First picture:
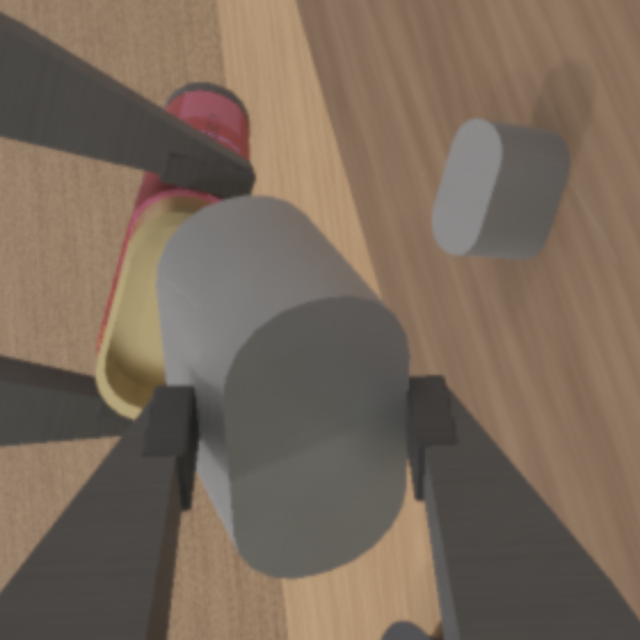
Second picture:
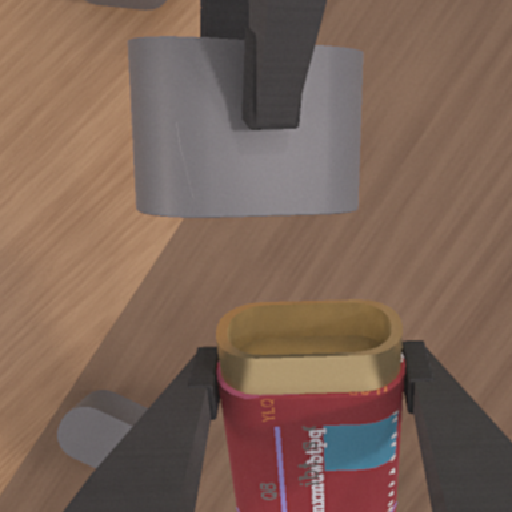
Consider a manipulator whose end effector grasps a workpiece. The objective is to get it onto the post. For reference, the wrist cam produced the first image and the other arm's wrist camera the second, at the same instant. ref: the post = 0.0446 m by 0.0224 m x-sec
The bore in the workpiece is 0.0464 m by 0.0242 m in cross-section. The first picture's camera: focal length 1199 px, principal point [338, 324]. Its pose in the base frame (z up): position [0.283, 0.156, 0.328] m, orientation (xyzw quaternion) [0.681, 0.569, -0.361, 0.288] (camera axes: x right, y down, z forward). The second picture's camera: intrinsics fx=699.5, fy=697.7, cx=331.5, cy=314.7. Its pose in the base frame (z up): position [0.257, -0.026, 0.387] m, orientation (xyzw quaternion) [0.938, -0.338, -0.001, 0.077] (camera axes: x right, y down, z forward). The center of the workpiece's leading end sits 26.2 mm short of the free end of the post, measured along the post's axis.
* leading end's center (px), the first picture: [243, 331]
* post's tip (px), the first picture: [168, 321]
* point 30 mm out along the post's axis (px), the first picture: [157, 388]
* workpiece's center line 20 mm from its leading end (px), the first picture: [285, 393]
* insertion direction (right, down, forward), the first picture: [-0.07, -0.38, 0.92]
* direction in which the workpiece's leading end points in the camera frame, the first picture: [-0.39, -0.49, 0.78]
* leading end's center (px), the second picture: [250, 208]
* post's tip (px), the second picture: [309, 327]
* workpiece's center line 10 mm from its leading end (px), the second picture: [250, 164]
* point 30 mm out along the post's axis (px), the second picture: [304, 216]
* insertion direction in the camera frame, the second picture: [0.01, 0.81, 0.59]
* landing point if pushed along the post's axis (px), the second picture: [259, 301]
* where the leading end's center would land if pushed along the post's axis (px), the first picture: [244, 278]

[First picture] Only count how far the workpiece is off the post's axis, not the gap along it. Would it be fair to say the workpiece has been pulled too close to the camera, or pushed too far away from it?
pulled

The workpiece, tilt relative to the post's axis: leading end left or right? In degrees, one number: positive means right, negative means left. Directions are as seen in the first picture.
-20

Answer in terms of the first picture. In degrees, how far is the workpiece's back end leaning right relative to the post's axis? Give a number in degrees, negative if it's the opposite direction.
20

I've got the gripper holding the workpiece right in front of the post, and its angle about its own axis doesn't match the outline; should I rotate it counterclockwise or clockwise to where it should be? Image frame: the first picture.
Rotate it 21° clockwise.

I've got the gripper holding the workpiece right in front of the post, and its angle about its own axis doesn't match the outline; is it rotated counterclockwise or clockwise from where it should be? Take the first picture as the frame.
It's rotated 21° counterclockwise from where it should be.

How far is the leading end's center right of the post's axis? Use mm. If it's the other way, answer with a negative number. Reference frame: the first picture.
13.7

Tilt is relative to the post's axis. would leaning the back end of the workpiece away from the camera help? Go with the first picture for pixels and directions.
no

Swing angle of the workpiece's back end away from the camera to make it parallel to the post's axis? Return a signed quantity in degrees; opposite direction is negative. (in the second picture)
-21

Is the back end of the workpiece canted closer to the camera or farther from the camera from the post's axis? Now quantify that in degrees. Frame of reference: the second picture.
21° farther
